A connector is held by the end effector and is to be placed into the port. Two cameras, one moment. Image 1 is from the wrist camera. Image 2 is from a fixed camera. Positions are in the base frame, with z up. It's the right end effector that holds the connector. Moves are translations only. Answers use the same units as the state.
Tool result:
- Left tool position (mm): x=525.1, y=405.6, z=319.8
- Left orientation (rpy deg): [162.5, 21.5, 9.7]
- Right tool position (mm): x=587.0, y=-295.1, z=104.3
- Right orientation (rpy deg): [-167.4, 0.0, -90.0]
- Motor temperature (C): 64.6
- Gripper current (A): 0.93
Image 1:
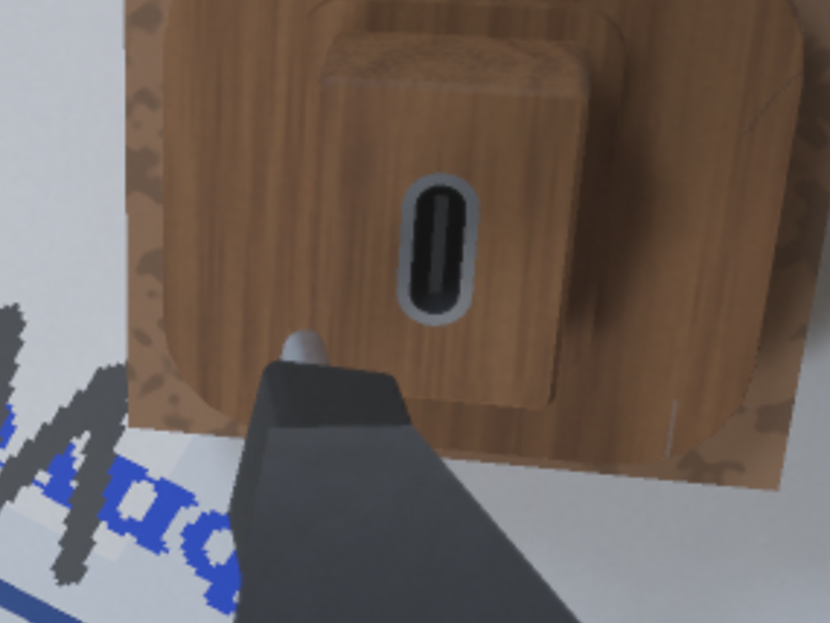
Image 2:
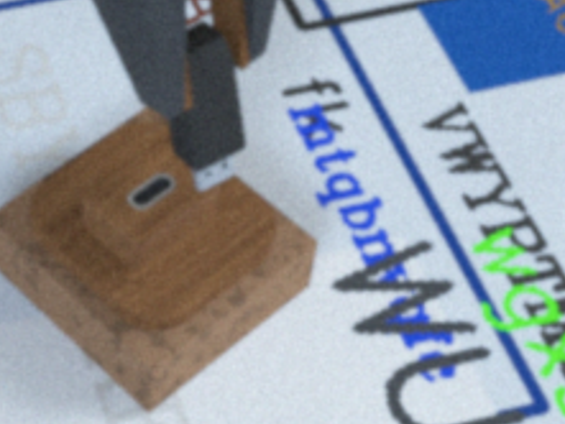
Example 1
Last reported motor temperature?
64.6 C
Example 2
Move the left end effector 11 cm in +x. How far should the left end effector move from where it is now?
x=110.0, y=0.0, z=0.0
